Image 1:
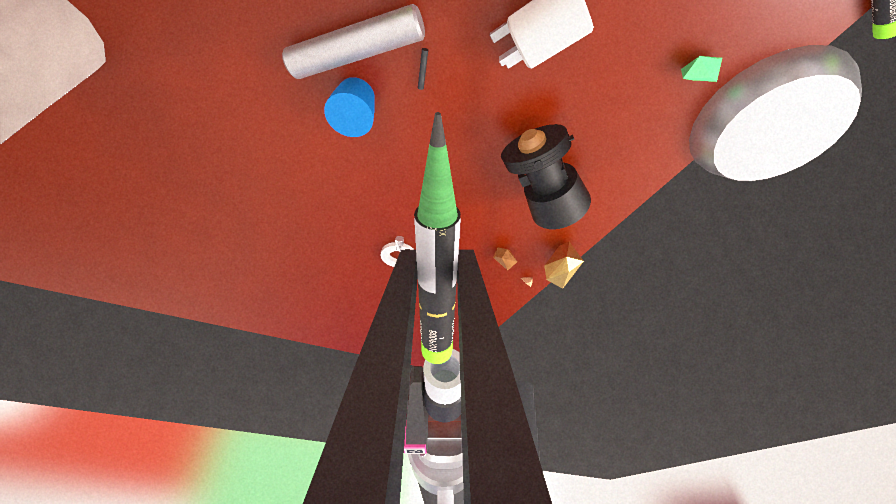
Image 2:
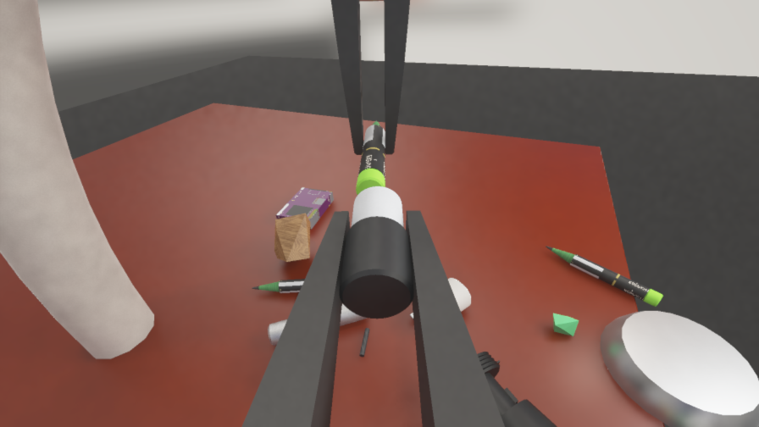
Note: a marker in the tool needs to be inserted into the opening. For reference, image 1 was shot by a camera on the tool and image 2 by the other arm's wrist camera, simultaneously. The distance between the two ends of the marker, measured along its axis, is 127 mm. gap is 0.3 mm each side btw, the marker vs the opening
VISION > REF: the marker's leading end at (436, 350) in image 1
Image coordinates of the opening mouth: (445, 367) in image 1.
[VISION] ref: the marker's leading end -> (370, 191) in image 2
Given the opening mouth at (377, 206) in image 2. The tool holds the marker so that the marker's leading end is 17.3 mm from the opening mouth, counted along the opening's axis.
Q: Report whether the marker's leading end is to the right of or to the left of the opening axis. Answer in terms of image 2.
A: left
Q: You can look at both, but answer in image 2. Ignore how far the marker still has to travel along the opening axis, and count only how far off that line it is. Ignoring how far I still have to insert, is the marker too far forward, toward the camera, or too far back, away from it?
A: It's too far back.
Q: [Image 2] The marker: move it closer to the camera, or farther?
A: Closer
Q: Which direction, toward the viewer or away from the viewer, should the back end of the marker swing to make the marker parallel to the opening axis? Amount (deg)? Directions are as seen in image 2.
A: toward, 4°
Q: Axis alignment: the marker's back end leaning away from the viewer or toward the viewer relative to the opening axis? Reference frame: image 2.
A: away
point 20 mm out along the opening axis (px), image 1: (445, 351)
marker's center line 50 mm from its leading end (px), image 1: (437, 290)
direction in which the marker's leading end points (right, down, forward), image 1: [-0.03, 0.69, 0.73]
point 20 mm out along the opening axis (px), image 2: (378, 185)
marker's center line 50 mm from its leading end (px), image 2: (373, 155)
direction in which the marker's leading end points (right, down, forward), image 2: [-0.02, 0.54, -0.84]
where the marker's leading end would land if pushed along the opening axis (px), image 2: (369, 209)
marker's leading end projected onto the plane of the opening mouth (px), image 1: (437, 364)
